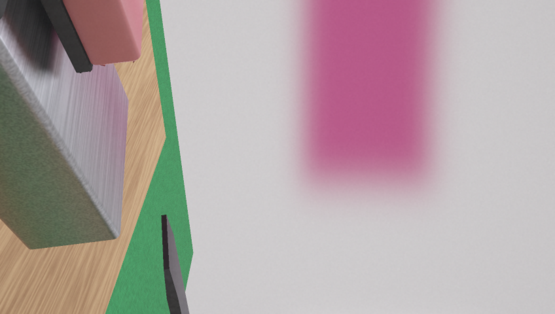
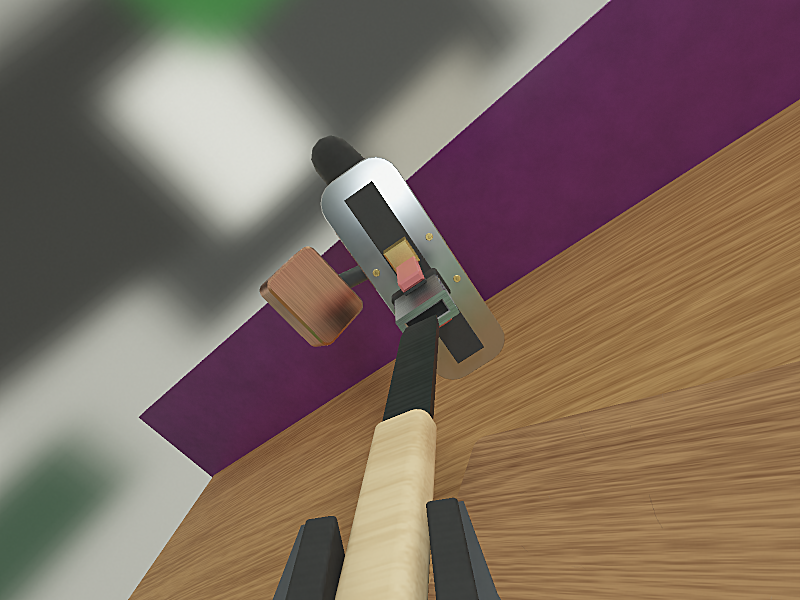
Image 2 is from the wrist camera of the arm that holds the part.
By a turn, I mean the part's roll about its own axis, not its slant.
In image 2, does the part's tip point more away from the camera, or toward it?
Away
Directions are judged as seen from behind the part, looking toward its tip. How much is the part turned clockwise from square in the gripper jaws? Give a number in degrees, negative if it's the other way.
-21
